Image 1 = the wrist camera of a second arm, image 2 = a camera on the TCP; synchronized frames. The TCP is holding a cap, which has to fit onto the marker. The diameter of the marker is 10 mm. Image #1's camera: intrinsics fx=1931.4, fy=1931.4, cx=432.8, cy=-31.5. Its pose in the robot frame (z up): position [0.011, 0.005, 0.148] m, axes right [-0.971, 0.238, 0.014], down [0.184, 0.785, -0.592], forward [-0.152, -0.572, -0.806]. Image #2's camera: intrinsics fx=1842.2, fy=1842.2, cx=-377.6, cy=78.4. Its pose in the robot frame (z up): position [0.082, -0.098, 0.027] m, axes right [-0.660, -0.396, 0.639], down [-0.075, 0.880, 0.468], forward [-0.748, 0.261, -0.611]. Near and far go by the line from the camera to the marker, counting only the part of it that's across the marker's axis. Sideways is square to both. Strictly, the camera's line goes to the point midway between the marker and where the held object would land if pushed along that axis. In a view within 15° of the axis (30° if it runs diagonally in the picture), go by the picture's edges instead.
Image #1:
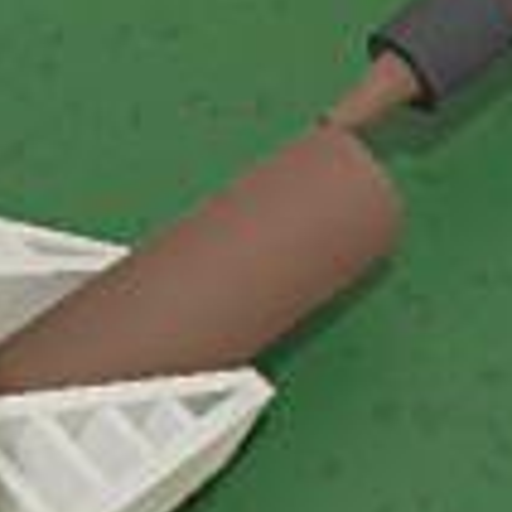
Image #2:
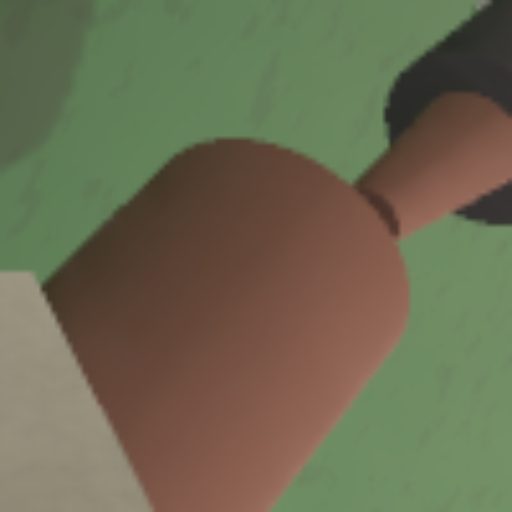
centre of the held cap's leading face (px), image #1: (353, 184)
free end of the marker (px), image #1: (330, 130)
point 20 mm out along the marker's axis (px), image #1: (157, 271)
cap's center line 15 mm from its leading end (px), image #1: (226, 277)
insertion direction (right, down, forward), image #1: [0.71, -0.56, 0.42]
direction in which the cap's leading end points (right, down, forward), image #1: [0.70, -0.47, 0.54]
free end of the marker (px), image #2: (368, 218)
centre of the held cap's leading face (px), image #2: (272, 257)
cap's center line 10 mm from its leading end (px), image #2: (169, 374)
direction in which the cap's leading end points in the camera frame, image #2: [0.66, -0.46, 0.59]
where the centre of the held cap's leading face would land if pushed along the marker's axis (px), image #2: (286, 247)
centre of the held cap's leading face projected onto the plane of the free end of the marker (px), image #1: (362, 177)
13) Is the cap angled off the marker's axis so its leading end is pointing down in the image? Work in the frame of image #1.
yes
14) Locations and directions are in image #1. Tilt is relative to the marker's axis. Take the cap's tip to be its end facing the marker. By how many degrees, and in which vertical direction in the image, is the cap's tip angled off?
3° down
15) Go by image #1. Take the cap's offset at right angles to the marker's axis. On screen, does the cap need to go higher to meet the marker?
Yes
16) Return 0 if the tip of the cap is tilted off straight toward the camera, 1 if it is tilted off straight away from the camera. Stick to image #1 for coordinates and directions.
1
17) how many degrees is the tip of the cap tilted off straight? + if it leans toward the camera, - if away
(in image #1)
-8°
